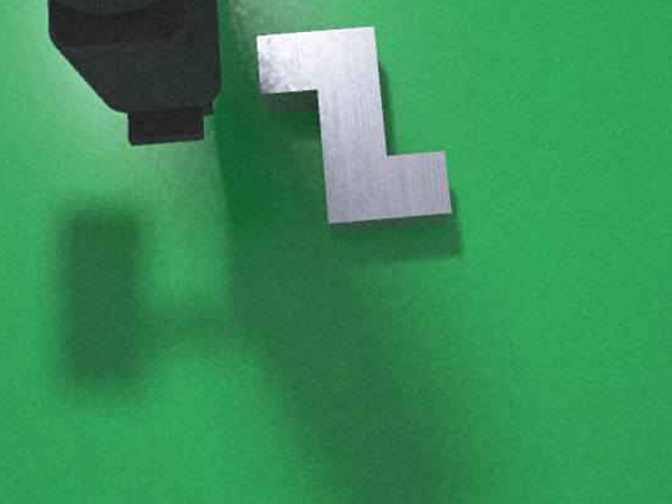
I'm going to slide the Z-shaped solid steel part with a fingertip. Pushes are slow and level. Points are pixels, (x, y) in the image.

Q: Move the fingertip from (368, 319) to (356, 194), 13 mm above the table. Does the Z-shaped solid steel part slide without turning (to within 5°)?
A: Yes.
